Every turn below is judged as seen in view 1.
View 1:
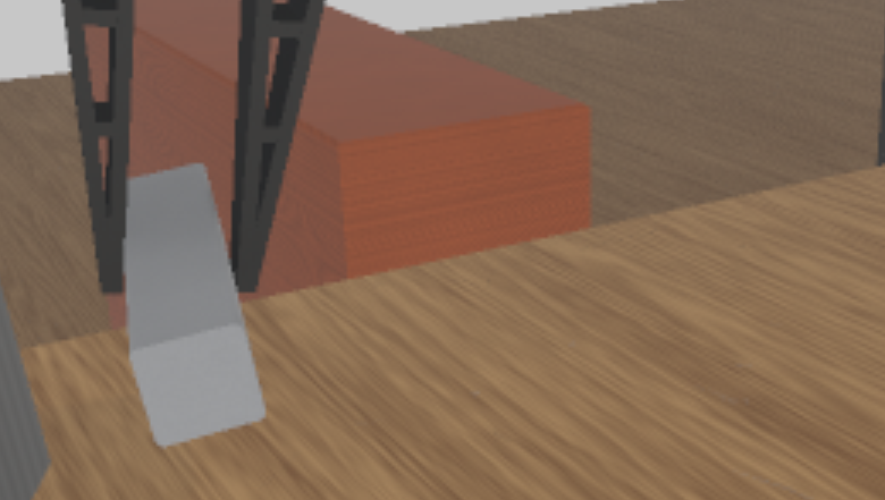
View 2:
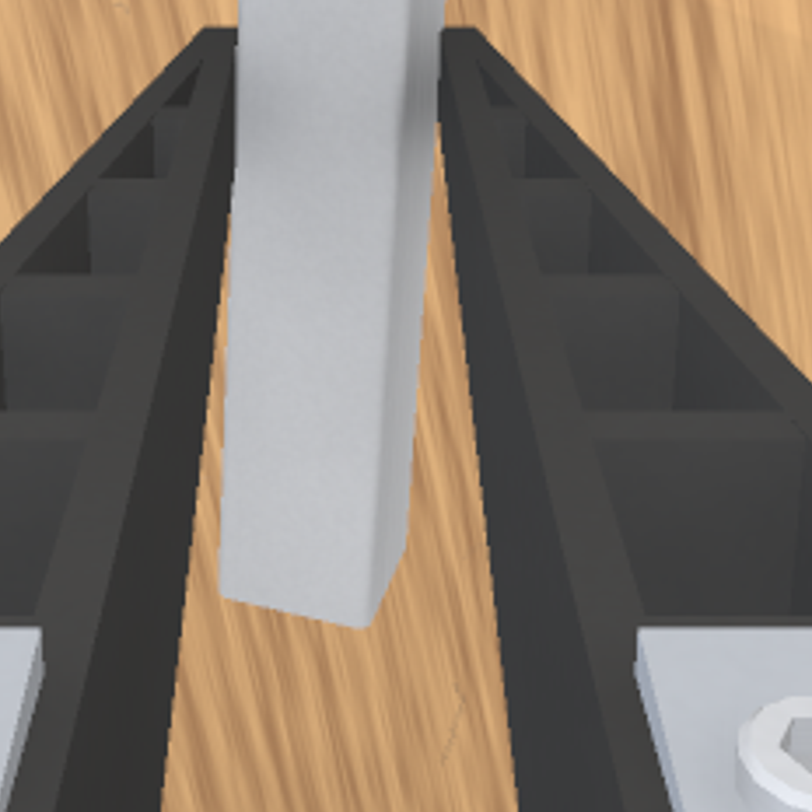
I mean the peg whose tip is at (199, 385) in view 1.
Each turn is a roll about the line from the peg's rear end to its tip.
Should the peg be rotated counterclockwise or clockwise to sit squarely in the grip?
Clockwise
